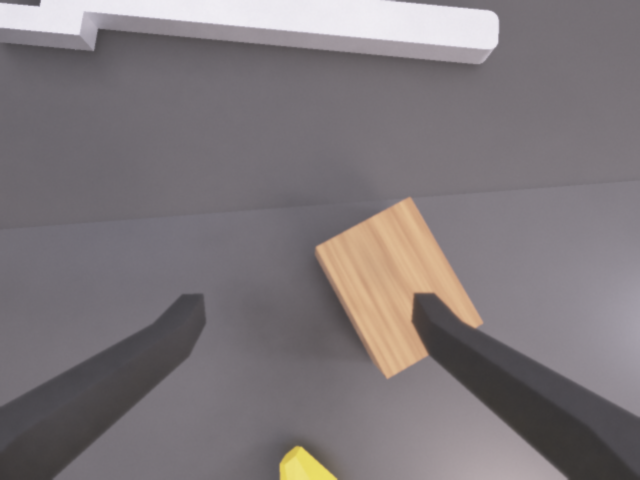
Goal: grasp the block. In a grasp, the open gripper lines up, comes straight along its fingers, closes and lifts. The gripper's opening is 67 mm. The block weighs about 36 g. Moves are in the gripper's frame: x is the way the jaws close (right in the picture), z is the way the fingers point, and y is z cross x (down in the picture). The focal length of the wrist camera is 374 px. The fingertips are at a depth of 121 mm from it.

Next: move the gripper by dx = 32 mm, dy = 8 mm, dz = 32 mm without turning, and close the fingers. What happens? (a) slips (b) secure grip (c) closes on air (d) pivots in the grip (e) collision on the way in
b

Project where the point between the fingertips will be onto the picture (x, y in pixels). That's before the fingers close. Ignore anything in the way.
[385, 288]

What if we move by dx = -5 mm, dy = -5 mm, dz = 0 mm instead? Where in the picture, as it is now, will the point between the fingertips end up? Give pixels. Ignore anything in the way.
[294, 293]

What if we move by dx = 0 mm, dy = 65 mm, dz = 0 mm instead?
[309, 464]
